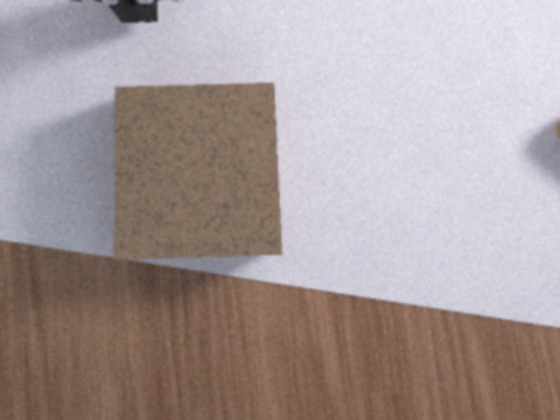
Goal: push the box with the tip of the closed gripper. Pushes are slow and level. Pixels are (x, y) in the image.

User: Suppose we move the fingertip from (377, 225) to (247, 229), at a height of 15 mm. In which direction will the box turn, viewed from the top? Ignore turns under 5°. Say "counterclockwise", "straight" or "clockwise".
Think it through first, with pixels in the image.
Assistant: In the image, it goes mostly left.
The center of mass is at (197, 169).
The push's line passes below the center of mass.
Pushing left, below the center of mass, turns it clockwise.
Answer: clockwise
